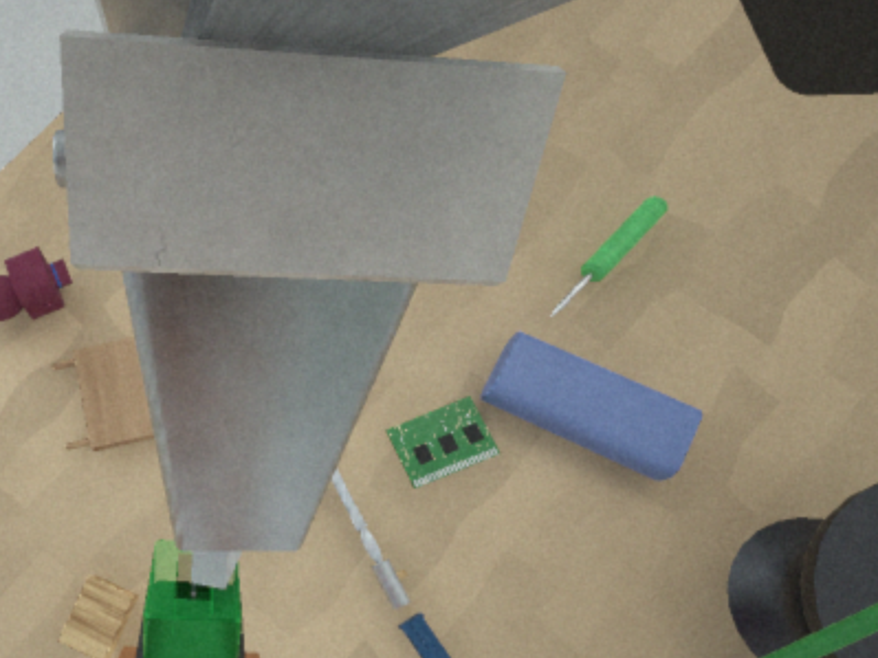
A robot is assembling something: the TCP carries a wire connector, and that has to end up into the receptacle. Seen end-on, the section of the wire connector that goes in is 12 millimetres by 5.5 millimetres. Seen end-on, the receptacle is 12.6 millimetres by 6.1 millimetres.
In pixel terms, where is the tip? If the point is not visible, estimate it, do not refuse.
[218, 566]
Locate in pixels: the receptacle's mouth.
[194, 575]
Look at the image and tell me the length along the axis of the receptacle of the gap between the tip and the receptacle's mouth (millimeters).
2.1 mm
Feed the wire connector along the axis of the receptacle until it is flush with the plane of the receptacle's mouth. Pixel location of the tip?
[217, 577]
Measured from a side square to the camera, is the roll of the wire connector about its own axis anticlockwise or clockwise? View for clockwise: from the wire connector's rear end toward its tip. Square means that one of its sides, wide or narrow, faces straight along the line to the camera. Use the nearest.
Clockwise
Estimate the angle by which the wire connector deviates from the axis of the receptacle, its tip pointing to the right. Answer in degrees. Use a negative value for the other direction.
1
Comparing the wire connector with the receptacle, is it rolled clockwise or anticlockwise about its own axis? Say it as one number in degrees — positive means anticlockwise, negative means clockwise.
-16
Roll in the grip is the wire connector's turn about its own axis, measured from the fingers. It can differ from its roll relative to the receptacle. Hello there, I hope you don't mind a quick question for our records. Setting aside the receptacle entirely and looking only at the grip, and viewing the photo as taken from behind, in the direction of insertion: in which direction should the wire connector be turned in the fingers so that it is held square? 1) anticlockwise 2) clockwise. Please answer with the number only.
1
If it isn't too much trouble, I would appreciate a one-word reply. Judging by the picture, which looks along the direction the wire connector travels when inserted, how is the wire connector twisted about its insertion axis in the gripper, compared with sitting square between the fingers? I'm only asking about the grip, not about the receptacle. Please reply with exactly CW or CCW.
CW
